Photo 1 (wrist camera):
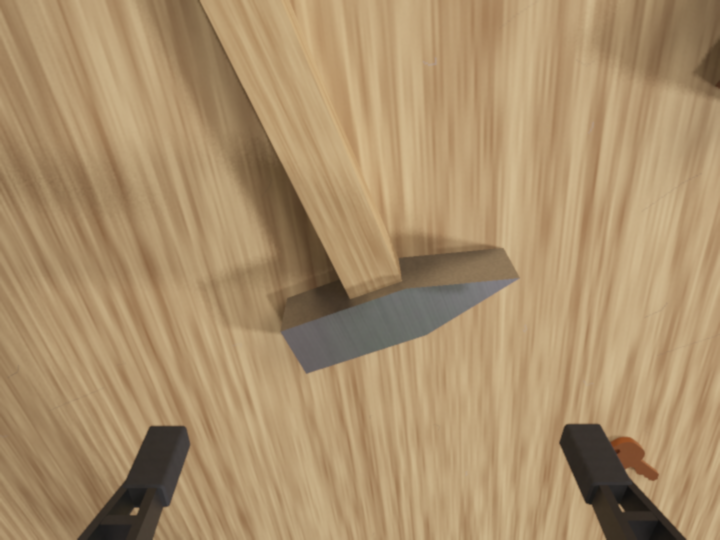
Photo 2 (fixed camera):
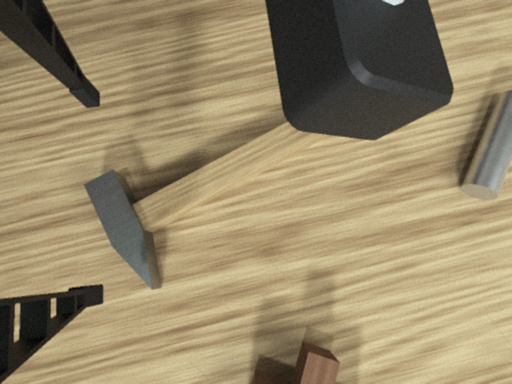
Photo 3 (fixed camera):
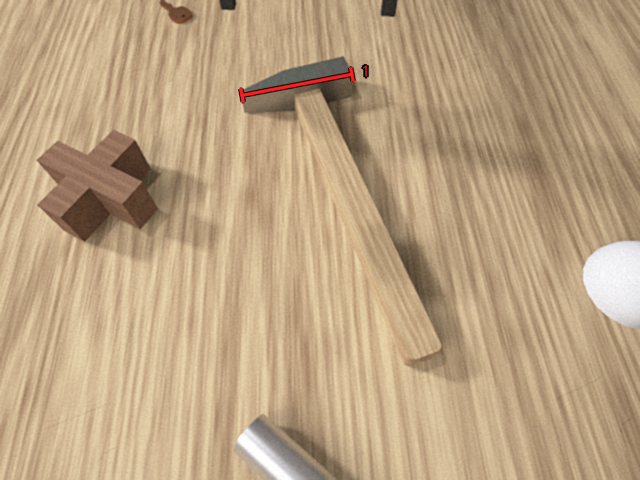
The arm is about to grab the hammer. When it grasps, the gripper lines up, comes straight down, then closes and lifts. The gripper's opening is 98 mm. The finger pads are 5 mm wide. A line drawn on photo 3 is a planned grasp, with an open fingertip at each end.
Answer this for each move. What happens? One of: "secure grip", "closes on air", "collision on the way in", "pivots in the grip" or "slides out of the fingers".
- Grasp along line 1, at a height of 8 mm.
slides out of the fingers
